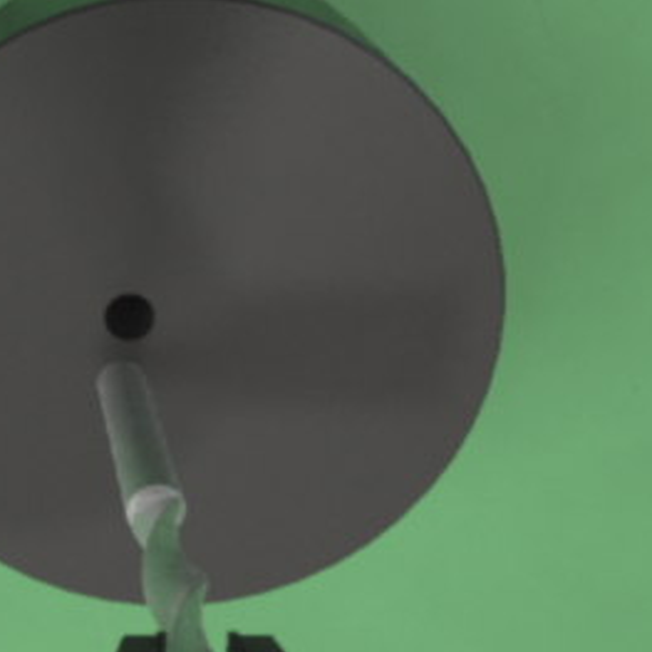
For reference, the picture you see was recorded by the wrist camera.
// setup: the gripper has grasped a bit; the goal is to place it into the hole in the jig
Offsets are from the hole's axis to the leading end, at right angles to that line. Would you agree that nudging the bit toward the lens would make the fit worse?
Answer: No
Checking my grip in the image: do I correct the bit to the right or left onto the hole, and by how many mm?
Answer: Right, 1.5 mm
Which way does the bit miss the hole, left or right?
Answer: left
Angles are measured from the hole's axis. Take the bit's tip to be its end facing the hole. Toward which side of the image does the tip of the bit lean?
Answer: Left
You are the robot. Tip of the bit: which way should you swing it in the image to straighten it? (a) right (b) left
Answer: a
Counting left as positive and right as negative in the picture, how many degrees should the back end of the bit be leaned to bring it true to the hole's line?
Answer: 6°
